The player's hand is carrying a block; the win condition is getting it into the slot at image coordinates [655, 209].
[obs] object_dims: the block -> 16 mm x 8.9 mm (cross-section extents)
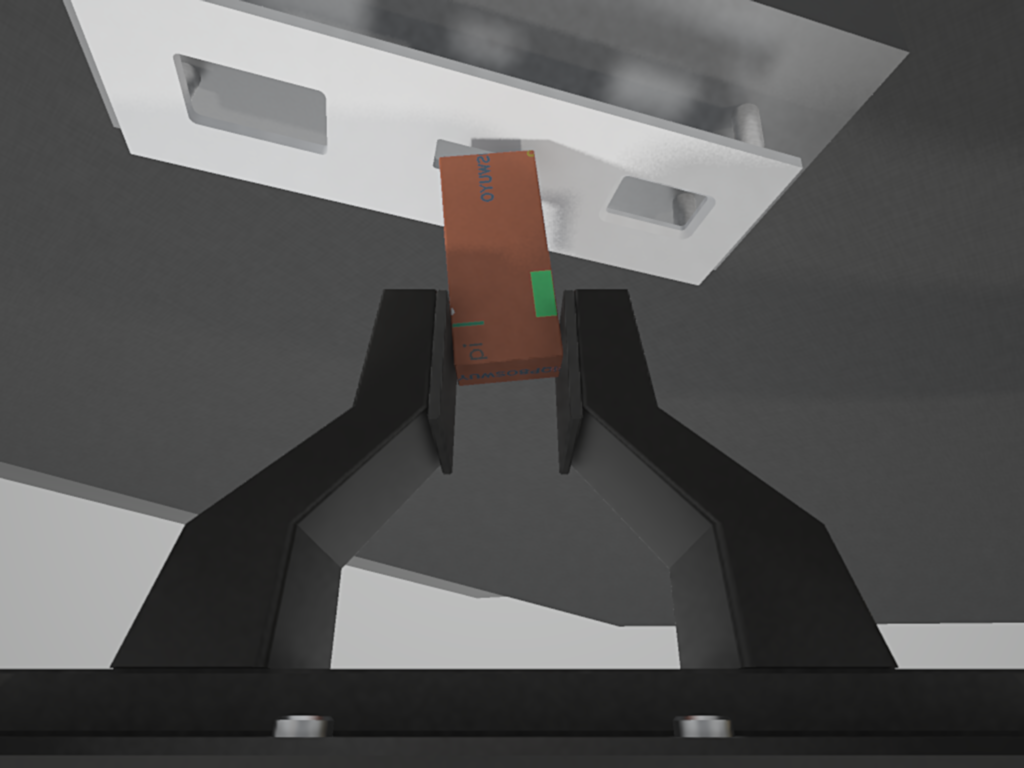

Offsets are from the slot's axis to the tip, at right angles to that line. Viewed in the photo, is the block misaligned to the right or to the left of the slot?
Left
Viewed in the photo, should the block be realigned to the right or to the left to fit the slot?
Right
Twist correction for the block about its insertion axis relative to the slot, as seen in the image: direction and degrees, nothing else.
clockwise 14°
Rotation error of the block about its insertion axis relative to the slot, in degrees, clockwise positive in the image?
-14
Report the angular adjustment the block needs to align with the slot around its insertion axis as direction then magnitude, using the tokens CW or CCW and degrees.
CW 14
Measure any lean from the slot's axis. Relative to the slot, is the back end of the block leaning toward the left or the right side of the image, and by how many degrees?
Toward the right side, 10 degrees
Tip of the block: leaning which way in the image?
Left
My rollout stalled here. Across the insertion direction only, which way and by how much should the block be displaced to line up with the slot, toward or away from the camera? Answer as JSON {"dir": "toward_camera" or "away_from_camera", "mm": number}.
{"dir": "away_from_camera", "mm": 13.0}
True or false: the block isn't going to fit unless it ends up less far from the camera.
False
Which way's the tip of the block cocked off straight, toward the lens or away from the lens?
Toward
